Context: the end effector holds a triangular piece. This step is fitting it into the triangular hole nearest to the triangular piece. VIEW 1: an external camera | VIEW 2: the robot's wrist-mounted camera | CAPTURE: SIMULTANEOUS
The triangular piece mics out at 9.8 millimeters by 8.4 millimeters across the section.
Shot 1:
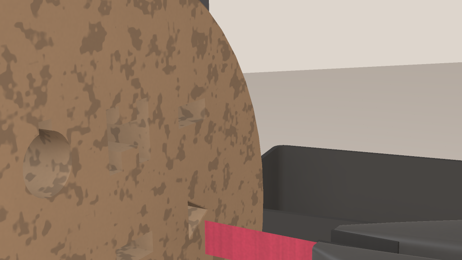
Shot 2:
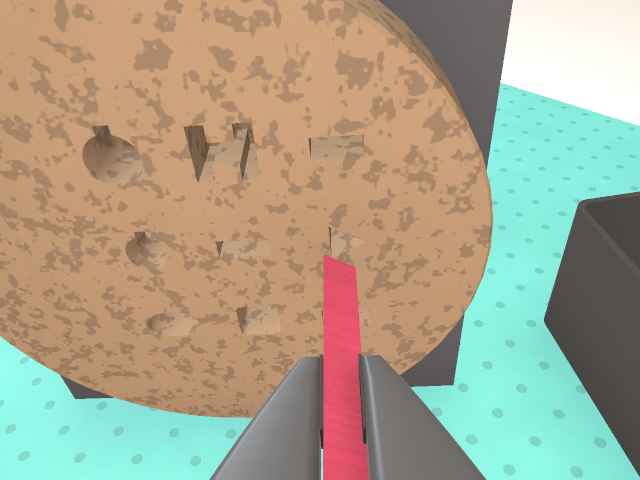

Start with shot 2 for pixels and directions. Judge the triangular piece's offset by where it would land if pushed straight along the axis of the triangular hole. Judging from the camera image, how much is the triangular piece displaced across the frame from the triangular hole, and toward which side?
2.2 mm toward the left
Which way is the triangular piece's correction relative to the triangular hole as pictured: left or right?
Right
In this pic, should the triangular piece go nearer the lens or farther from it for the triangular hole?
Nearer
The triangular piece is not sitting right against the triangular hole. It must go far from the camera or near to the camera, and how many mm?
Near to the camera, by 3.2 mm.
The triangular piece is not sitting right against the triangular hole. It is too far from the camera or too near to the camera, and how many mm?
Too far from the camera, by 3.2 mm.
